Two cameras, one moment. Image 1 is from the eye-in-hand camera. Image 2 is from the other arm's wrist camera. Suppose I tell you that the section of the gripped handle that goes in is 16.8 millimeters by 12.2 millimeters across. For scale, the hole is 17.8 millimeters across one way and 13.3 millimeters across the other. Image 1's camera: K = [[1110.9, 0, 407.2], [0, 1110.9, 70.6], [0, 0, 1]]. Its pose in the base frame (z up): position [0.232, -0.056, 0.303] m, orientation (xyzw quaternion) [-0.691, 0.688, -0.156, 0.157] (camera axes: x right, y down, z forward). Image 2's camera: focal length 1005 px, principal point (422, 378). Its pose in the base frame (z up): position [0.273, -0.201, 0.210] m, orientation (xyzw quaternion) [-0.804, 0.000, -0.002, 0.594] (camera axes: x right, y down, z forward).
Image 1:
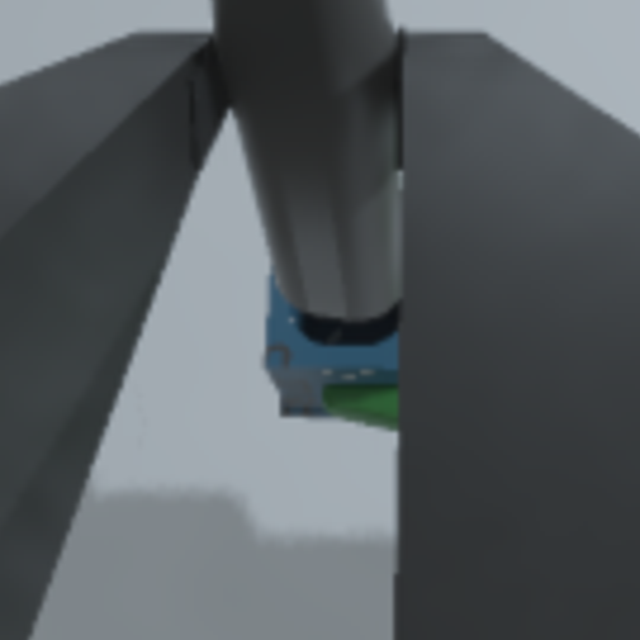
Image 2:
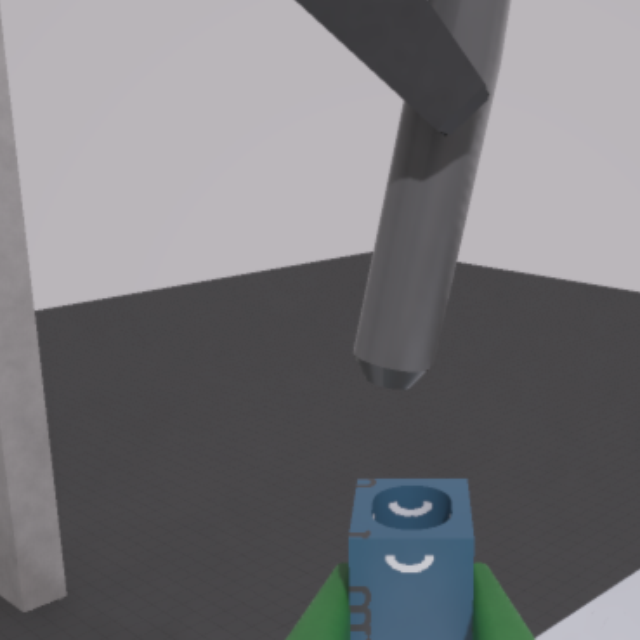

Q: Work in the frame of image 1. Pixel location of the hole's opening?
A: (348, 301)

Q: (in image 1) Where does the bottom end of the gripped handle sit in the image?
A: (342, 286)

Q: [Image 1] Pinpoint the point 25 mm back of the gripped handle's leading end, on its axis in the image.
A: (327, 183)

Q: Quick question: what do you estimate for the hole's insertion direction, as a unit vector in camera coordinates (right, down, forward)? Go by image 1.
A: [0.00, 0.43, 0.90]

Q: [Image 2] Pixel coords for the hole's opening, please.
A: (411, 506)

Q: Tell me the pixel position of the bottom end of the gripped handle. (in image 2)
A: (389, 379)

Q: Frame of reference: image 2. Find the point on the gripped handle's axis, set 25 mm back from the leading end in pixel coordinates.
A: (422, 225)

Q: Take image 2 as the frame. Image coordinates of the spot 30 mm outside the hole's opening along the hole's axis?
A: (411, 331)

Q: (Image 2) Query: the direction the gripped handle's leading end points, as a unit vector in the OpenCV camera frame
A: [-0.21, 0.94, 0.26]

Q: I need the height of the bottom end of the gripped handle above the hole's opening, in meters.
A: 0.0222

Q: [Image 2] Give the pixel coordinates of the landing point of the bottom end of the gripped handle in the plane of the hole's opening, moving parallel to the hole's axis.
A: (390, 507)

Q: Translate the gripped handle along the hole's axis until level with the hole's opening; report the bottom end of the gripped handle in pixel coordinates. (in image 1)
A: (350, 325)

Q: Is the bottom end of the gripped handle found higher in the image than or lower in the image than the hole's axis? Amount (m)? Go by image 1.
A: 0.0036 m lower

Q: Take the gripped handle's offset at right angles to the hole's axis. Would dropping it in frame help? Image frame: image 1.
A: No

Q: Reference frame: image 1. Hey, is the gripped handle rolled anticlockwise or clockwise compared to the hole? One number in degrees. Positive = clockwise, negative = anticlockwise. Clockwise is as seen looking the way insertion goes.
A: 11

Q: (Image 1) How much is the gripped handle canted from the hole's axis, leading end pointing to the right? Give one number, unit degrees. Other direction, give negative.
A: 1

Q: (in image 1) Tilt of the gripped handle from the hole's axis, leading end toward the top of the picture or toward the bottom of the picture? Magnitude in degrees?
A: 12° down

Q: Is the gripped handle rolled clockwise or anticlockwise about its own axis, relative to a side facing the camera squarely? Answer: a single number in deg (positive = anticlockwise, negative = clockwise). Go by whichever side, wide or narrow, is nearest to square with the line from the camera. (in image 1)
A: -21

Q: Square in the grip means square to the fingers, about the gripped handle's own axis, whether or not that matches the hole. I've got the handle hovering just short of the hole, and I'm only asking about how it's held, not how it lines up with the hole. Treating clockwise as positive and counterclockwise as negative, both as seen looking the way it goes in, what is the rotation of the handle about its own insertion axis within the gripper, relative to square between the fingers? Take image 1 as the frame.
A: 11°

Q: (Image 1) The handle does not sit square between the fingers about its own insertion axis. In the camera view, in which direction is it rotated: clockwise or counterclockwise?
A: Clockwise

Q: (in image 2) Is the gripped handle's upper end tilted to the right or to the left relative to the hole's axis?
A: Right
